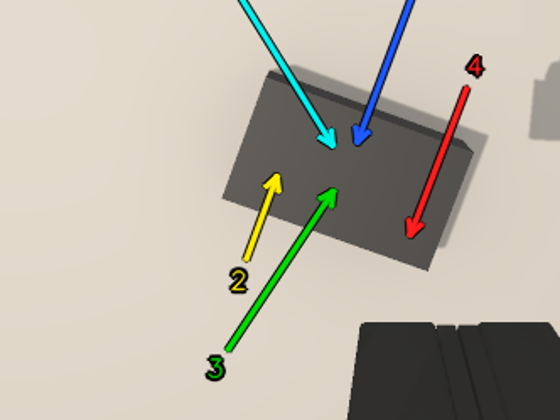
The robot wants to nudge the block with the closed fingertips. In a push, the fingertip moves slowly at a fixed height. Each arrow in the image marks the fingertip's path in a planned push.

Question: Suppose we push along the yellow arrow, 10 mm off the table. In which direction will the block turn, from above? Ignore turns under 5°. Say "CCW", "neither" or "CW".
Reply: CW
